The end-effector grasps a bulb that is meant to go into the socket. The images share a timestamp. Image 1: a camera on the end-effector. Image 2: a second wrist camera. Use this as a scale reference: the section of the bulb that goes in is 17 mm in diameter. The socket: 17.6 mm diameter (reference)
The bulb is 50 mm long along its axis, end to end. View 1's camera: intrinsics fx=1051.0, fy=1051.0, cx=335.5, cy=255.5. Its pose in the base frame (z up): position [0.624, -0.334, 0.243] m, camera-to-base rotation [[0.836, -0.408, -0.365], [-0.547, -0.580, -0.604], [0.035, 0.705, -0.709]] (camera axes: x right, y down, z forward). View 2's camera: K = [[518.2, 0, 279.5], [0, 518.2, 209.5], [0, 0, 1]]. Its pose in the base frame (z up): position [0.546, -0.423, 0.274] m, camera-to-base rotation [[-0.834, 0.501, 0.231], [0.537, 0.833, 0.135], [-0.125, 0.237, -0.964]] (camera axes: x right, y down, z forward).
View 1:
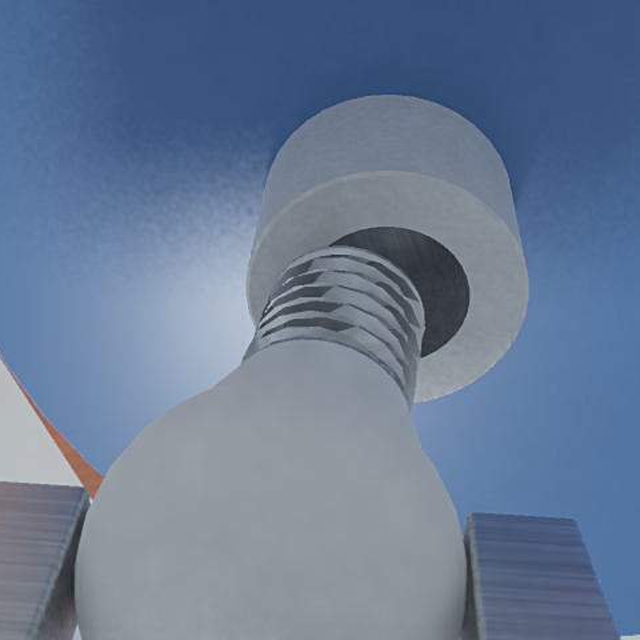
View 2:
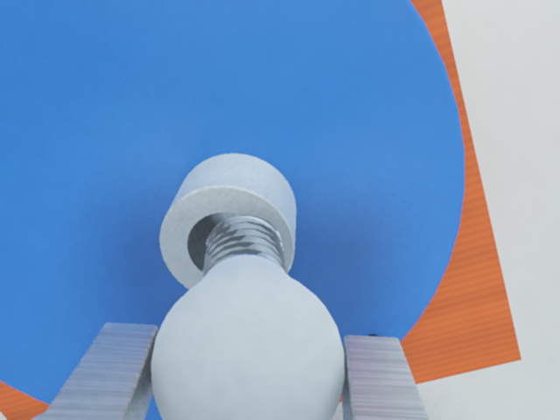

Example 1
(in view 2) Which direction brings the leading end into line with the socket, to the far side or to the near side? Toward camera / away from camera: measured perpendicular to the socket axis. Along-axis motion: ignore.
Far side

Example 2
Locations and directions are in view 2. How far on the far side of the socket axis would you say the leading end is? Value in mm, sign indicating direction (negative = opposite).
-1.8

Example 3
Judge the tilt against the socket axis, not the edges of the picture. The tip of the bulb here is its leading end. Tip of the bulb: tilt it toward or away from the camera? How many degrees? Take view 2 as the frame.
Toward, 2°

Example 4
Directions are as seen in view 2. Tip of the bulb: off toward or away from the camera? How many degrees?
Away, 2°

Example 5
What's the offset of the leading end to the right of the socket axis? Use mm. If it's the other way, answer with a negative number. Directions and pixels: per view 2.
+3.7

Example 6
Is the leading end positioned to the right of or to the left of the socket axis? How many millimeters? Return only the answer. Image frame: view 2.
3.7 mm right
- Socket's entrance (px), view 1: (386, 298)
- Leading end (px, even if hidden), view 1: (348, 310)
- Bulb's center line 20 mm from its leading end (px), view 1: (311, 436)
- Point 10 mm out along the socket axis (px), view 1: (385, 355)
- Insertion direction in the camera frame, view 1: [0.05, -0.53, 0.85]
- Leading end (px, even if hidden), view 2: (244, 247)
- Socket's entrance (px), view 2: (226, 247)
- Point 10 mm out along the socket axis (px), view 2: (220, 273)
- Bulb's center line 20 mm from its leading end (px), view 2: (246, 303)
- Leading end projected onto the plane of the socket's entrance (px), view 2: (244, 244)
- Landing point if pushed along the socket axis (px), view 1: (348, 303)
